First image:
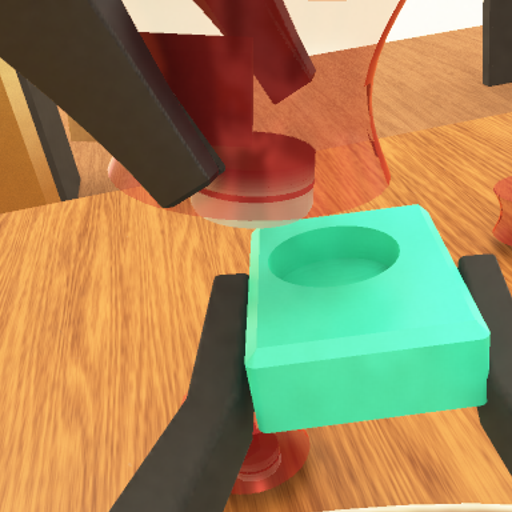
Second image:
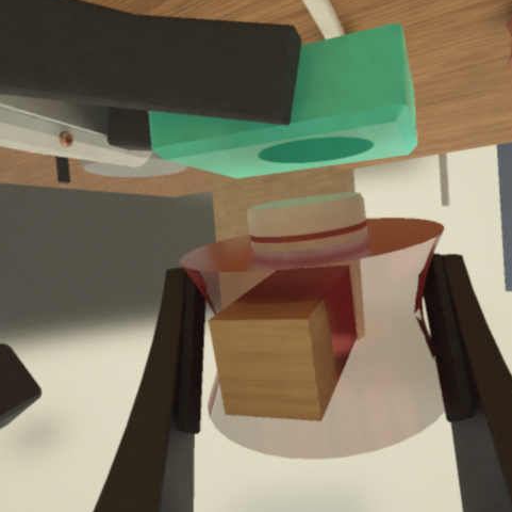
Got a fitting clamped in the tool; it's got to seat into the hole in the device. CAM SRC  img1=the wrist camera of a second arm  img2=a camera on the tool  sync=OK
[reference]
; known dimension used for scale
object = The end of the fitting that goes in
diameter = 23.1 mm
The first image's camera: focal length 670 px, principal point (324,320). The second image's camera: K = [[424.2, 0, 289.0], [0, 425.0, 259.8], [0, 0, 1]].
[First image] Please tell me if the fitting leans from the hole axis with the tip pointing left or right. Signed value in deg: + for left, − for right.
9
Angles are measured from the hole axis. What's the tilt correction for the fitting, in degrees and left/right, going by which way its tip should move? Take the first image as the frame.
9° right
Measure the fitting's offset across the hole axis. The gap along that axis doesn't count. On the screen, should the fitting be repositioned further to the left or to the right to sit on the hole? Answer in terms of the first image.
It should be repositioned further to the right.
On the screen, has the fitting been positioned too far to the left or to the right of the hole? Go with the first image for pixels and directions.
It has been positioned too far to the left.
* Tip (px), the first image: (252,205)
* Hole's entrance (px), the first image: (333,254)
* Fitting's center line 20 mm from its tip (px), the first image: (252,97)
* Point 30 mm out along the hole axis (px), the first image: (316,100)
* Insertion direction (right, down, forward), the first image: [0.11, 0.84, 0.53]
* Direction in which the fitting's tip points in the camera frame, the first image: [-0.06, 0.85, 0.52]
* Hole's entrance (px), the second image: (315,151)
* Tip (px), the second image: (304,200)
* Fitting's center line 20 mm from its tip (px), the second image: (316,297)
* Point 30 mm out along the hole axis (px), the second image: (325,283)
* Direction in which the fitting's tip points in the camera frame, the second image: [-0.13, -0.97, -0.20]
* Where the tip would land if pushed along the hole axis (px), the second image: (299,138)
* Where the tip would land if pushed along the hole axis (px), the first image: (262,261)
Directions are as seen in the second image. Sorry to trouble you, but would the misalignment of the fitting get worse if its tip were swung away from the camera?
No
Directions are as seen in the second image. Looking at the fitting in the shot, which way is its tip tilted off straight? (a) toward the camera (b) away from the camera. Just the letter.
a
